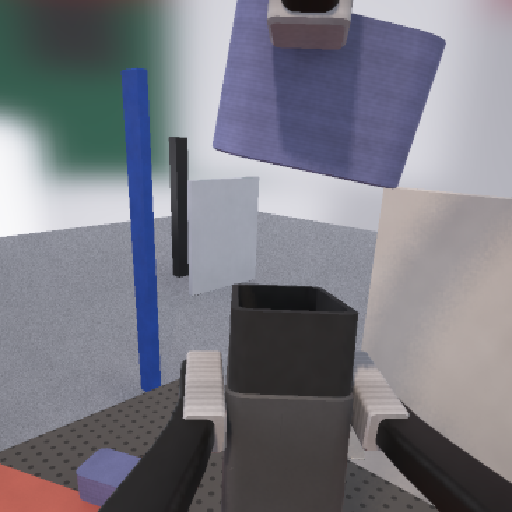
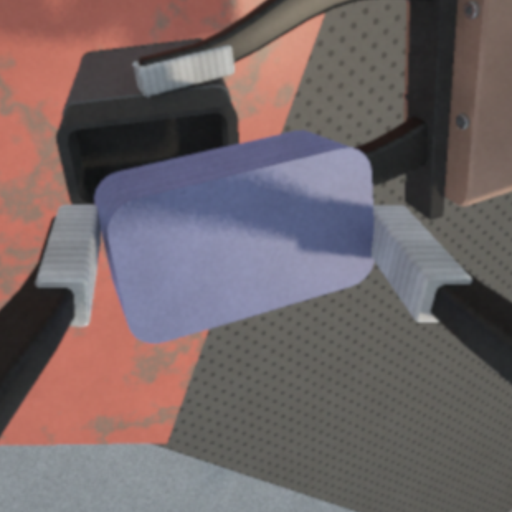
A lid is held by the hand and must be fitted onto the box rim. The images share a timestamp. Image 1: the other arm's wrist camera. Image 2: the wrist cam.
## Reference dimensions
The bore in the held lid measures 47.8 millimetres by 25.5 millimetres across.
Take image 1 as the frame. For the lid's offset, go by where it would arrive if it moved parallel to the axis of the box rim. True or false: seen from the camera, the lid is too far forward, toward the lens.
True
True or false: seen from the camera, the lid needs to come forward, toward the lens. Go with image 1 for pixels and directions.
False
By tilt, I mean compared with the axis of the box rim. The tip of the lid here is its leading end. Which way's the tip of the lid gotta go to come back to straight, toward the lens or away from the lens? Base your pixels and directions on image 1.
Toward
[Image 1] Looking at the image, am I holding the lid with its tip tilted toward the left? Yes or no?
Yes
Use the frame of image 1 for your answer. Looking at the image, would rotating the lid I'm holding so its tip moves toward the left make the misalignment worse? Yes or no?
Yes
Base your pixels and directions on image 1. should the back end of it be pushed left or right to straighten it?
left
